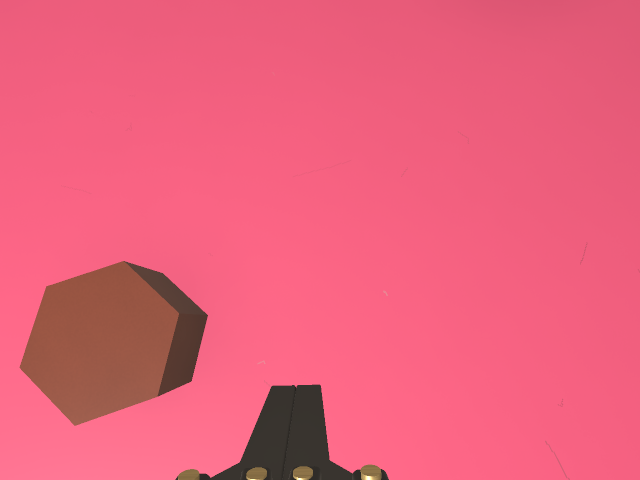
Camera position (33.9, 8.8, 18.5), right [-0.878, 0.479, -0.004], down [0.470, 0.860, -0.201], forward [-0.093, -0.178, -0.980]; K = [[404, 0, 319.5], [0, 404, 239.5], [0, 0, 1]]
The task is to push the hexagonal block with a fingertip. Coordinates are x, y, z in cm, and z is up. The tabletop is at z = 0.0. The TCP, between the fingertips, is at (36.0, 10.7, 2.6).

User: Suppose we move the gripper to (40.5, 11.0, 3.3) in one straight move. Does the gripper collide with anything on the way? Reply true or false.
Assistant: false

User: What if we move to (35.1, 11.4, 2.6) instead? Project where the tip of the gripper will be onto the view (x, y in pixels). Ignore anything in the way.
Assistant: (326, 401)
